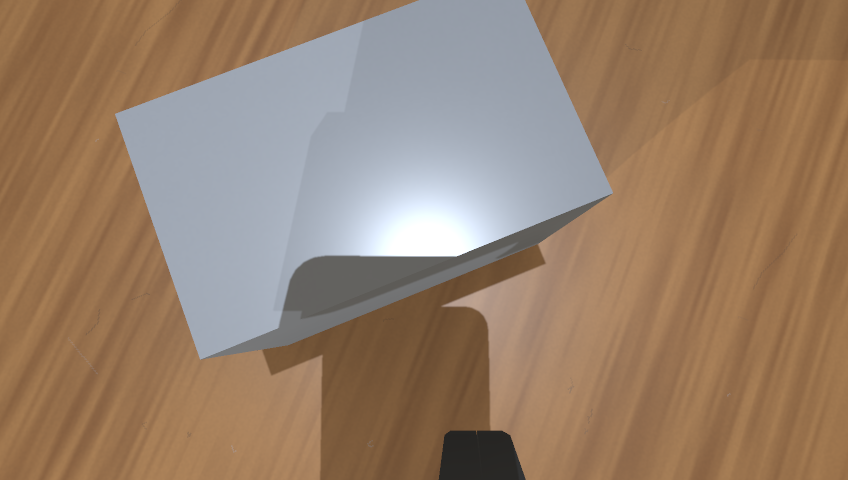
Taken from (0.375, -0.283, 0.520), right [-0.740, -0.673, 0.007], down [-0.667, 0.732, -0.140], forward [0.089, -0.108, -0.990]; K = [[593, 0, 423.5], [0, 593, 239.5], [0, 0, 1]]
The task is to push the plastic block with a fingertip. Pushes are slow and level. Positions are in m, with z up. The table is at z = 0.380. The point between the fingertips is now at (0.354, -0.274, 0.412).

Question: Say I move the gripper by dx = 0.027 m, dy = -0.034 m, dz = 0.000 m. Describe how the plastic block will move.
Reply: It slides, and turns counterclockwise by about 20° (seen from above).

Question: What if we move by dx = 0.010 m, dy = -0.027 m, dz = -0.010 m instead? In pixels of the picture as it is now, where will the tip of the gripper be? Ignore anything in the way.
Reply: (525, 288)

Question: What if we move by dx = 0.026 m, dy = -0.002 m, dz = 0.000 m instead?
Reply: (376, 329)
